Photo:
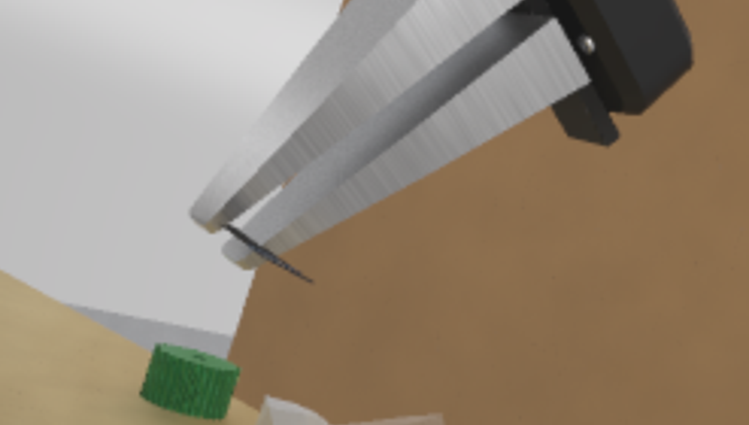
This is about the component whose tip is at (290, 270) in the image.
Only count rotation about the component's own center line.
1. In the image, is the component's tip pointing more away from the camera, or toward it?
toward

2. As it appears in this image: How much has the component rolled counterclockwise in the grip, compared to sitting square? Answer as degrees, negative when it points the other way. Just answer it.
20

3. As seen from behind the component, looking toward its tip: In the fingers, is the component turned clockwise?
yes
